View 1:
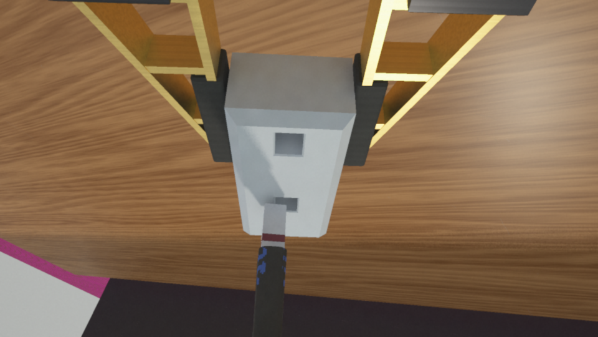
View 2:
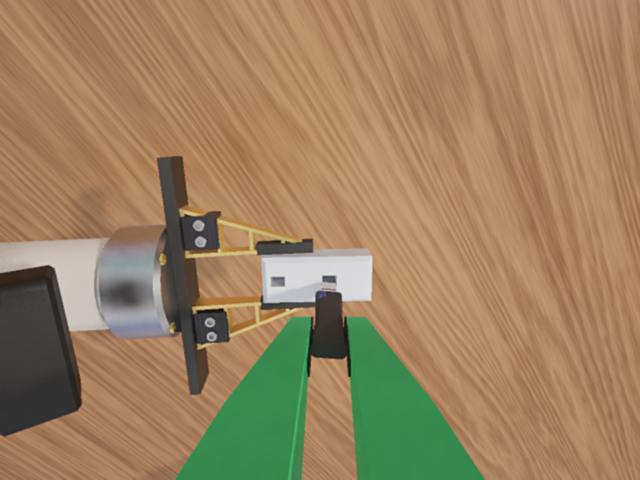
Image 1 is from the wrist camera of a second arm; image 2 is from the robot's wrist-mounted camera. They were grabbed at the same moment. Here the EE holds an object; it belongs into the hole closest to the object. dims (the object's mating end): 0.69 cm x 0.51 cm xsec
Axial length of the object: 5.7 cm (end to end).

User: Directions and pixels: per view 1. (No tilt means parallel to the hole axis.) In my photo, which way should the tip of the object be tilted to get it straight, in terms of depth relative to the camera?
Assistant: Toward the camera
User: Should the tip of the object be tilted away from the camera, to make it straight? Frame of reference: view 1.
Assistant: No
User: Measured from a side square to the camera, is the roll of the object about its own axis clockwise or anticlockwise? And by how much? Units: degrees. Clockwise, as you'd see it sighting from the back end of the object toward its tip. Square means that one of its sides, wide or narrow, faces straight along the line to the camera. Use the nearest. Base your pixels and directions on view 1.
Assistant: clockwise, 3°
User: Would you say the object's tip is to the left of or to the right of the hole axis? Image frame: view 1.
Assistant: left
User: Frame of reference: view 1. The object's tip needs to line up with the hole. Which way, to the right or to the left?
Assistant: right
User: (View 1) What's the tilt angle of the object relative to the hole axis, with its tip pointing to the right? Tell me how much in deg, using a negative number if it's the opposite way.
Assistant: 1
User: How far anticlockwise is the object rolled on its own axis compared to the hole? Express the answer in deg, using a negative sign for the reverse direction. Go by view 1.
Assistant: -4
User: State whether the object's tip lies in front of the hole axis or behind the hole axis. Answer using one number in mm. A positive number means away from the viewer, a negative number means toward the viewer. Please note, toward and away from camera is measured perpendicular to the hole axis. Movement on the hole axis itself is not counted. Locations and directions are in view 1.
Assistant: -0.3
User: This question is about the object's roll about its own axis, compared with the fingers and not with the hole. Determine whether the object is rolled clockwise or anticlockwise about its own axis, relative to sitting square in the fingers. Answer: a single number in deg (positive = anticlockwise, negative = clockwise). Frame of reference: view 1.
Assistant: -4
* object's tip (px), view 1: (274, 210)
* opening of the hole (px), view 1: (286, 205)
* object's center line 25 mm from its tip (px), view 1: (267, 318)
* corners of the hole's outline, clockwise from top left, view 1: (274, 197), (298, 198), (296, 212), (274, 211)
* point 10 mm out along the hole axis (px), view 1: (284, 244)
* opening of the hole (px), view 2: (329, 280)
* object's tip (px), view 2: (328, 287)
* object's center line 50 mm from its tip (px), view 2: (328, 340)
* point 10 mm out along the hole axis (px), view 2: (330, 288)
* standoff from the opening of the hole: 1.8 mm
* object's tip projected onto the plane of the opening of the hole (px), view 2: (328, 286)
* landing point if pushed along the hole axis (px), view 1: (274, 203)
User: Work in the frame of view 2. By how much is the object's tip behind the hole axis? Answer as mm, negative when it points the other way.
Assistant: 2.6
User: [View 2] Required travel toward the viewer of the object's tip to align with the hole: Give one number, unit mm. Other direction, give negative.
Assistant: 2.6
